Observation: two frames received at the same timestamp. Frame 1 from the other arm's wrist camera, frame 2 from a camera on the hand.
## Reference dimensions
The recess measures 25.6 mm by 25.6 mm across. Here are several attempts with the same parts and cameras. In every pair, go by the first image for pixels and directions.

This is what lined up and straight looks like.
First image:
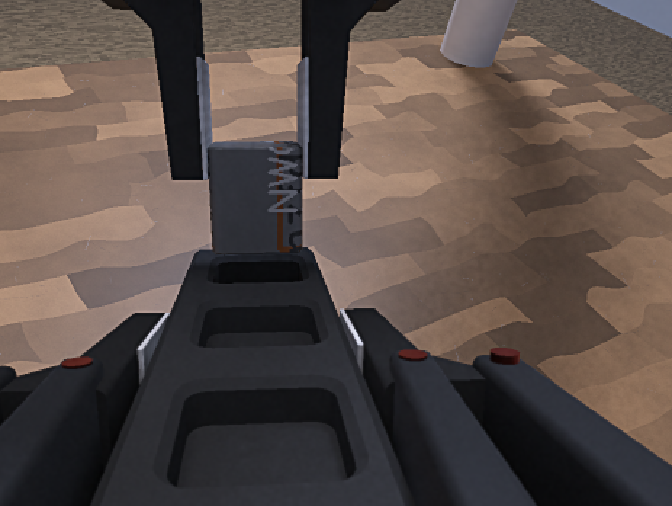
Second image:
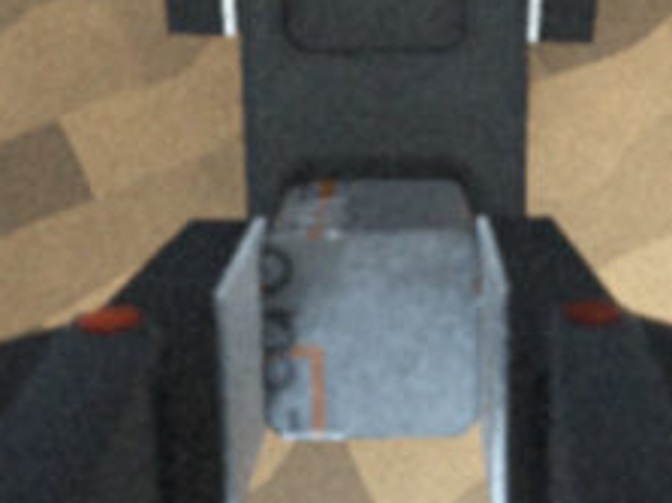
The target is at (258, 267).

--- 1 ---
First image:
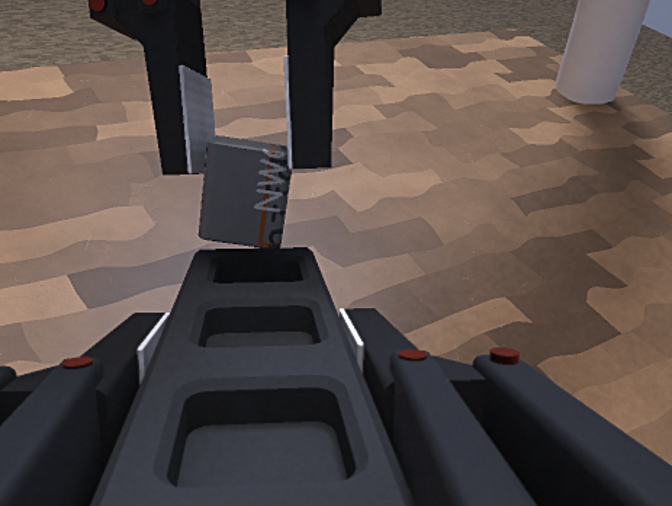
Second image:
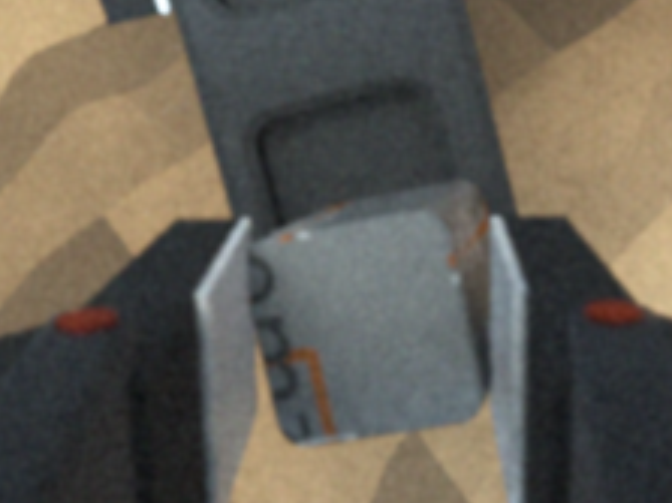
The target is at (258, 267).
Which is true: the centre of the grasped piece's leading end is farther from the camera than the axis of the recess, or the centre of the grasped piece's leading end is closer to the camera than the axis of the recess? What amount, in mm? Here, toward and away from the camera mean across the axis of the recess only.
Farther, 13.4 mm
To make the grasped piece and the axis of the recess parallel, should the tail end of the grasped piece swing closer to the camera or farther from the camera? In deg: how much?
Farther, 1°

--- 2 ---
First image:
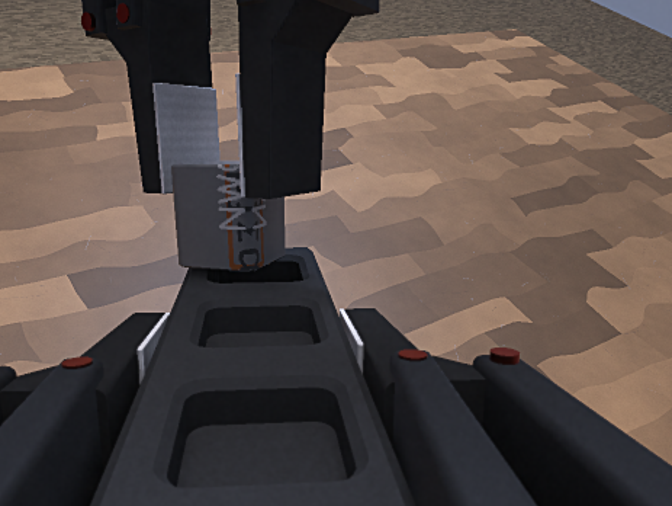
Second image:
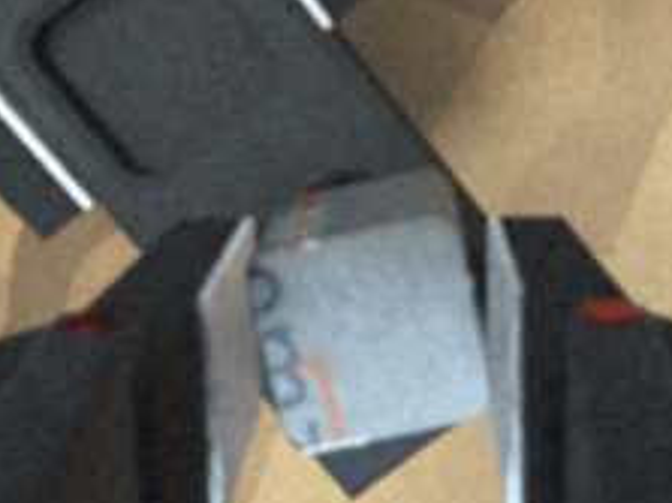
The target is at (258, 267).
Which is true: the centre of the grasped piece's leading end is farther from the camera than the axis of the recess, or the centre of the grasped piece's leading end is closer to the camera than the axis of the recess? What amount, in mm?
0.0 mm
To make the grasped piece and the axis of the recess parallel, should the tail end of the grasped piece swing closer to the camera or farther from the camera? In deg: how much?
Closer, 3°

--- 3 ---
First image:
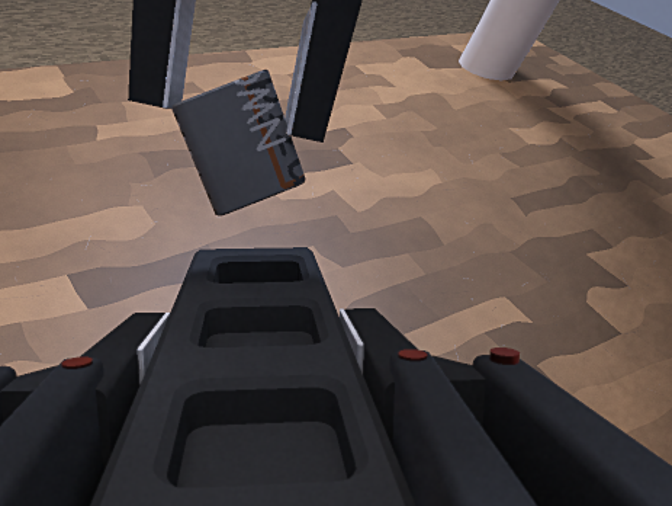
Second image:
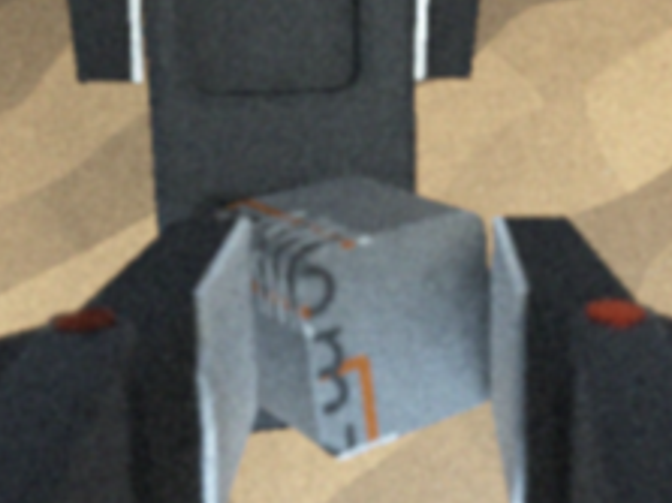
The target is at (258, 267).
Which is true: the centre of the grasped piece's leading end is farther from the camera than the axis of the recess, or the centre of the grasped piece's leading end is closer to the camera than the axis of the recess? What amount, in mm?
Closer, 6.7 mm
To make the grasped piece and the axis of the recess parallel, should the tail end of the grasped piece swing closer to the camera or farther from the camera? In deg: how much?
Farther, 1°

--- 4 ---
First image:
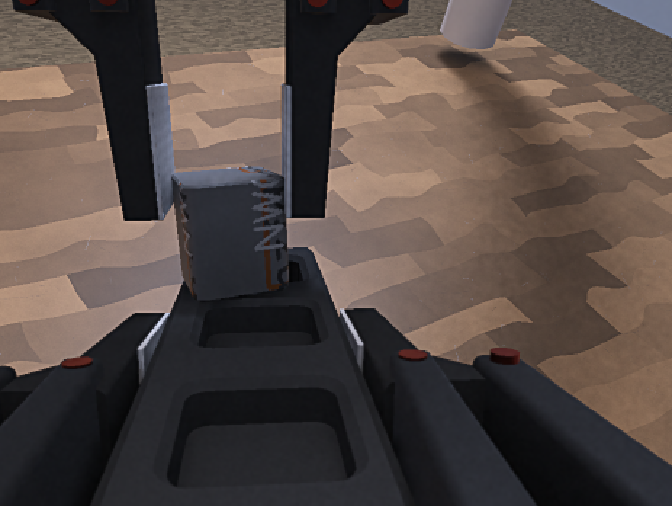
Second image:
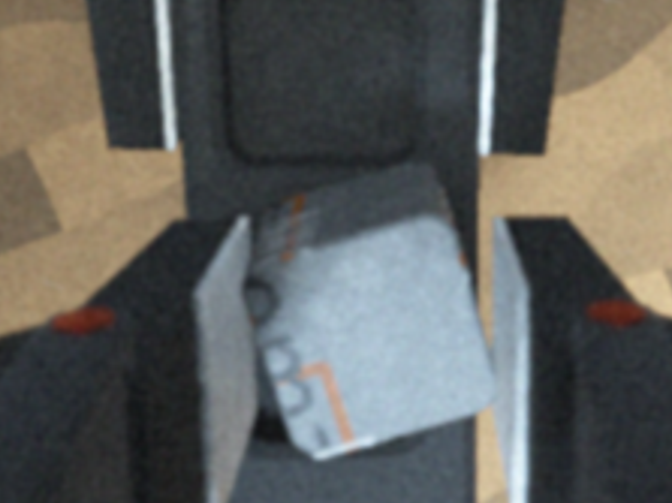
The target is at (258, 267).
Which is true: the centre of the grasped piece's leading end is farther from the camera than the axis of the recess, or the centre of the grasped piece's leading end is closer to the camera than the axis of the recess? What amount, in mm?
Closer, 15.2 mm
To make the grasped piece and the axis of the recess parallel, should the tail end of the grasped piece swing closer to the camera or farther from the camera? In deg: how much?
Farther, 2°
